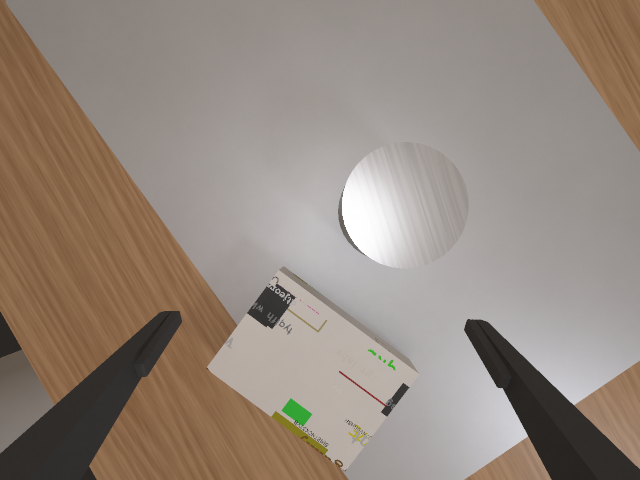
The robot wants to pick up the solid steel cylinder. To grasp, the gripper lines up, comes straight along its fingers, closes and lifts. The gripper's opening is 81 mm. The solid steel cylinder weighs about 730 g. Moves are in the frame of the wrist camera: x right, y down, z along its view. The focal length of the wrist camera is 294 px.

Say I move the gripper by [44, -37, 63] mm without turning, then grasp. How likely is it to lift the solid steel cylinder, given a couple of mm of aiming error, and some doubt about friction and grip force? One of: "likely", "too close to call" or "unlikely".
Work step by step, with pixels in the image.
Open fingertips: [328, 210] and [491, 214]
Their height above the table: 21 mm
Way in: clear.
The fingers overlap it by 19 mm from their tips.
Width at the pads: 56 mm
Once gripped, the pads press on it about 5° from head-on.
Weight: about 730 g
Center of mass: [395, 209]
The pads can hold that.
Answer: likely

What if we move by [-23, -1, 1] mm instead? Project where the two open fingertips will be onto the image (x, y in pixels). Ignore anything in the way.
[102, 312] and [381, 320]

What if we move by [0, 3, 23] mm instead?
[211, 309] and [433, 315]
